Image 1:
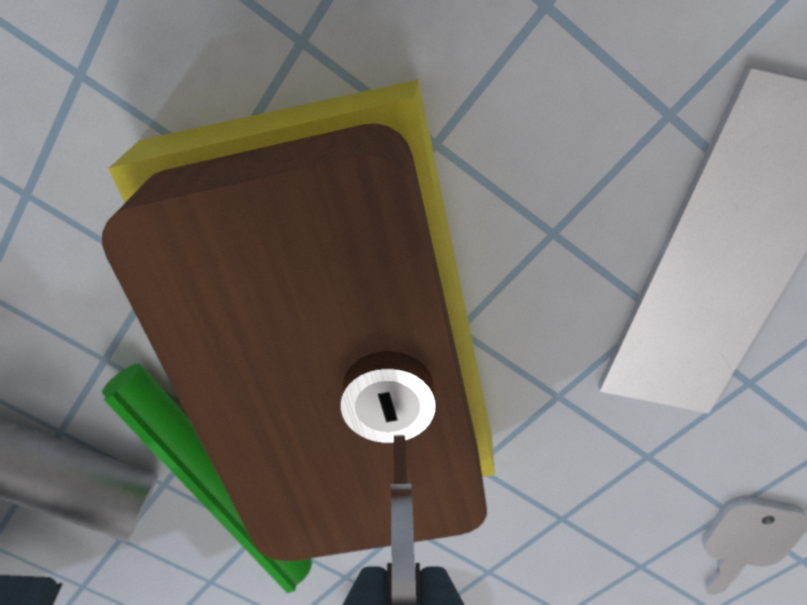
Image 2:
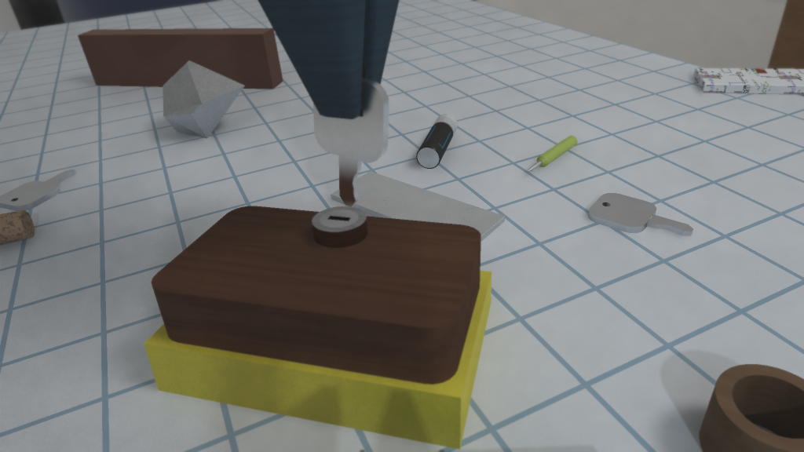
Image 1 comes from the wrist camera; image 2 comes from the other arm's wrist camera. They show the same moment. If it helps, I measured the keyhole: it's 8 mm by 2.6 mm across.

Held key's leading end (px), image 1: [399, 438]
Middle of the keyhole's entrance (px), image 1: [387, 407]
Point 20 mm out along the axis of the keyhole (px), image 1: [386, 479]
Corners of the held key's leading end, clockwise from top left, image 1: [393, 434], [404, 434], [404, 442], [393, 442]
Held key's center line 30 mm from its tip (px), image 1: [402, 575]
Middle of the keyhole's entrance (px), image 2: [339, 218]
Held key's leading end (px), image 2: [350, 204]
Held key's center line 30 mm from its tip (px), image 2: [350, 123]
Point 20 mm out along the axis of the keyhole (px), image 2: [333, 166]
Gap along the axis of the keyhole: 5.1 mm
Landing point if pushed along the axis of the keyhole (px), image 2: [351, 217]
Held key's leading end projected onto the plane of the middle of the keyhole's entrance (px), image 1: [399, 421]
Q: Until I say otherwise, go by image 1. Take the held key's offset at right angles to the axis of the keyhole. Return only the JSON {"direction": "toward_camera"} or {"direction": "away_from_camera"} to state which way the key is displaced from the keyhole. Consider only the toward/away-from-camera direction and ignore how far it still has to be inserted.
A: {"direction": "away_from_camera"}
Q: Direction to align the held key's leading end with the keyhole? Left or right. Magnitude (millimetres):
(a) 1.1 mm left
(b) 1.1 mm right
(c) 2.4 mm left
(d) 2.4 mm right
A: c
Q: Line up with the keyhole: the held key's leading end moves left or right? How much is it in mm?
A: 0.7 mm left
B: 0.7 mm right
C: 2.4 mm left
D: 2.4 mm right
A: C
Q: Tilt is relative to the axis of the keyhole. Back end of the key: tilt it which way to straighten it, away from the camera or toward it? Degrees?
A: Toward the camera, 5°
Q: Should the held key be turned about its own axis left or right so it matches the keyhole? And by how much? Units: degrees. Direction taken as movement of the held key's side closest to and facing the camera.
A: Left, 13°
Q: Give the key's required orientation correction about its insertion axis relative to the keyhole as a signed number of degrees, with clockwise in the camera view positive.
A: -13°
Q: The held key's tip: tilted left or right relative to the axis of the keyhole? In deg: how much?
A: Left, 1°
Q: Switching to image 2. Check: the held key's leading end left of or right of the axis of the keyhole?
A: Right
